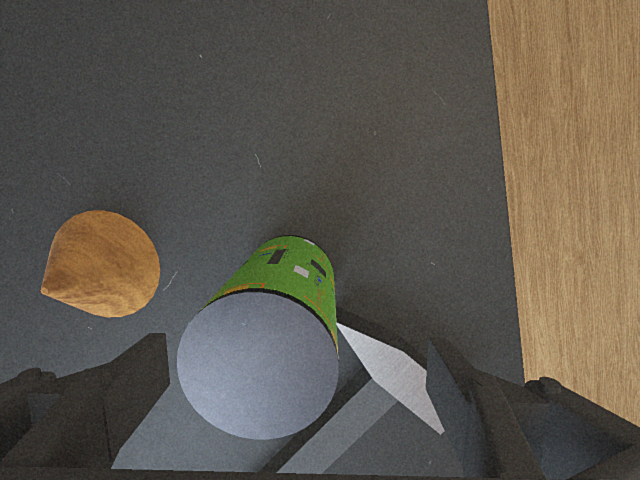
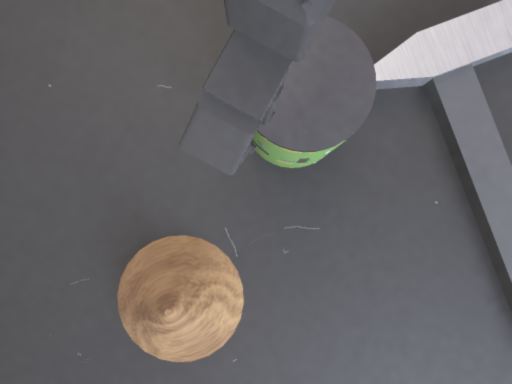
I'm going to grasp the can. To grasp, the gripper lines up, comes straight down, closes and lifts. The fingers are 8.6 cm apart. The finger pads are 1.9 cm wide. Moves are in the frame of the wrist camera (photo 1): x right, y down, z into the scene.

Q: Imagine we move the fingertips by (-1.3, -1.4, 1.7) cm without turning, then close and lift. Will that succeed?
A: No.

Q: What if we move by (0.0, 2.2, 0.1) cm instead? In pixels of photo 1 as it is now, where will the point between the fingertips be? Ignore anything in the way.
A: (296, 425)

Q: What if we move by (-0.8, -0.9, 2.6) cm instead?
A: (281, 316)

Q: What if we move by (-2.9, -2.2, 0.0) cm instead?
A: (208, 295)

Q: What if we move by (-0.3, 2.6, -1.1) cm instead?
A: (284, 461)

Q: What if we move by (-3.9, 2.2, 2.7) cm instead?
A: (207, 390)

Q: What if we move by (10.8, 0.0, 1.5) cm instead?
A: (586, 346)

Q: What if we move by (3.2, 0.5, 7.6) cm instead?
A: (362, 320)
